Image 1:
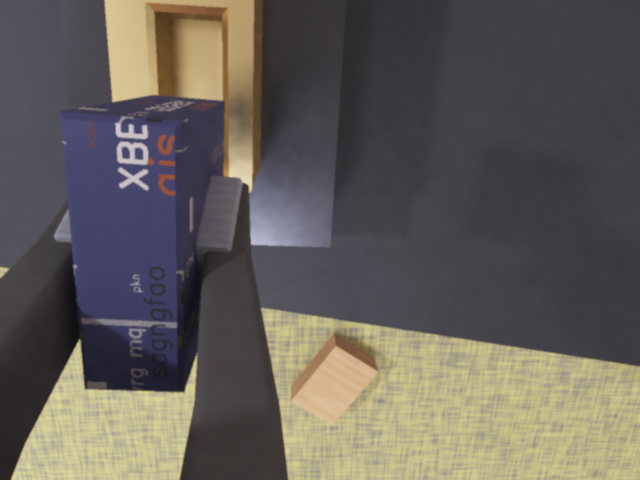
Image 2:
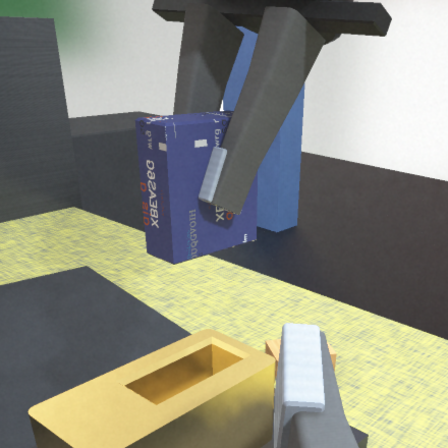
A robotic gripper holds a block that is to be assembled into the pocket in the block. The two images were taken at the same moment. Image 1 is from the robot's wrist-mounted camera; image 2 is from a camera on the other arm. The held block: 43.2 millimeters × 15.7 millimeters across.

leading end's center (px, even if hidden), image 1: [190, 192]
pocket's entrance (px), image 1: [189, 97]
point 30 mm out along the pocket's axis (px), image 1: [164, 101]
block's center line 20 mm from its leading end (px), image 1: [170, 216]
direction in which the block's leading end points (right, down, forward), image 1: [-0.06, -0.33, 0.94]
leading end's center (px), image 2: [204, 247]
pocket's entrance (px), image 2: [186, 367]
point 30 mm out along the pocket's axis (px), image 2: [182, 299]
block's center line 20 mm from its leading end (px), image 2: [202, 195]
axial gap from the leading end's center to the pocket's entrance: 43.2 mm
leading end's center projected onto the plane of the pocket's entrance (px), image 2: [207, 344]
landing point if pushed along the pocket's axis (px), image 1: [217, 161]
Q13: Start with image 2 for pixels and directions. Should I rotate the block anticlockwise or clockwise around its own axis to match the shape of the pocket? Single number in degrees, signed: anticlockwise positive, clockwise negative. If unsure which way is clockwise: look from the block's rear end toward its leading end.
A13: 2
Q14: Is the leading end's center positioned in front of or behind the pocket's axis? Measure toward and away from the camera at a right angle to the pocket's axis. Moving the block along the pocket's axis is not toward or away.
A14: behind
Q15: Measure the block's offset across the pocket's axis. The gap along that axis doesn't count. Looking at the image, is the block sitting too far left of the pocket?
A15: No
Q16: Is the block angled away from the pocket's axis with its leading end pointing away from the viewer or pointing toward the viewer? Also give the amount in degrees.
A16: 1° toward
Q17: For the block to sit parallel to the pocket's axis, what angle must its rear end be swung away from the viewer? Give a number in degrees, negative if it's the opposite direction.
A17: -1
